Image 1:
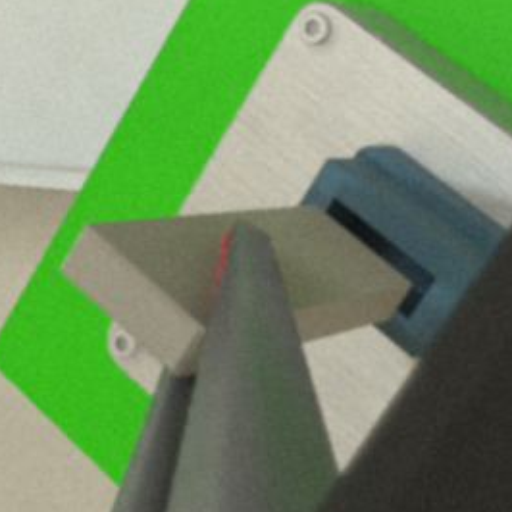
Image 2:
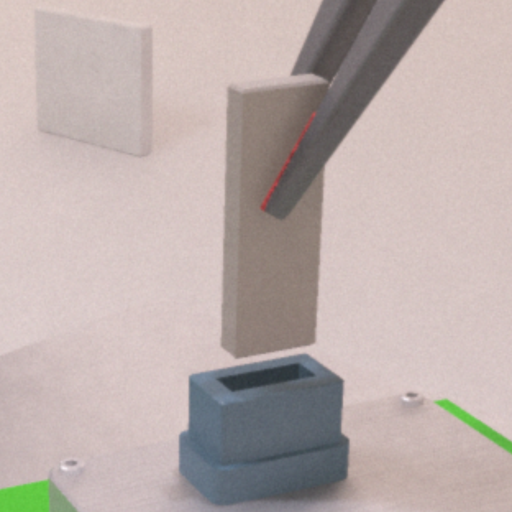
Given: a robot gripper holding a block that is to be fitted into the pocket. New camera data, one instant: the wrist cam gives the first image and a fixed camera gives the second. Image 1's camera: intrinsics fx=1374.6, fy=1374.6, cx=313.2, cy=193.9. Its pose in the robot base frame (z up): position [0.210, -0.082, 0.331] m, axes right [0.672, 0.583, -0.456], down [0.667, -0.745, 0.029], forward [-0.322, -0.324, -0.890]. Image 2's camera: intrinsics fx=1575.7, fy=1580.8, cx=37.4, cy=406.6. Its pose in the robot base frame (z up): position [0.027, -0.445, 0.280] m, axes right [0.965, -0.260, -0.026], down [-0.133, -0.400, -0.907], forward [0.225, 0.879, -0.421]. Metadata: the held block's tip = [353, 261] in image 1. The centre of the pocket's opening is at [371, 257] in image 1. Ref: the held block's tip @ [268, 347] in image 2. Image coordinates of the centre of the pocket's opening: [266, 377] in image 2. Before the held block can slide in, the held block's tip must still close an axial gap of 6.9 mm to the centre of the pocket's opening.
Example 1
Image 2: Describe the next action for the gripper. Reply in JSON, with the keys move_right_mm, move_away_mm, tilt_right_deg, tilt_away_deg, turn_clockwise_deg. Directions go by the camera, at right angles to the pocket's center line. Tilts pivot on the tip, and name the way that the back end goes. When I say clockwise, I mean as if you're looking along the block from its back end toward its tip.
{"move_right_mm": -0.2, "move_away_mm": -0.2, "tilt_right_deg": 0, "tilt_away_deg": 0, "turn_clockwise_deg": 0}
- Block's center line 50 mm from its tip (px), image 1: [167, 293]
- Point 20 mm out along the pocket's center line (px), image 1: [311, 267]
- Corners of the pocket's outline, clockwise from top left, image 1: [334, 196], [436, 278], [408, 319], [308, 237]
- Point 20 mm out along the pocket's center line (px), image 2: [269, 291]
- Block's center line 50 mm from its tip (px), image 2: [276, 120]
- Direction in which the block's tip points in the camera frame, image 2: [0.03, 0.91, 0.42]
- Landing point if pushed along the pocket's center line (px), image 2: [267, 376]
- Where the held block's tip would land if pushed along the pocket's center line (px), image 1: [372, 258]
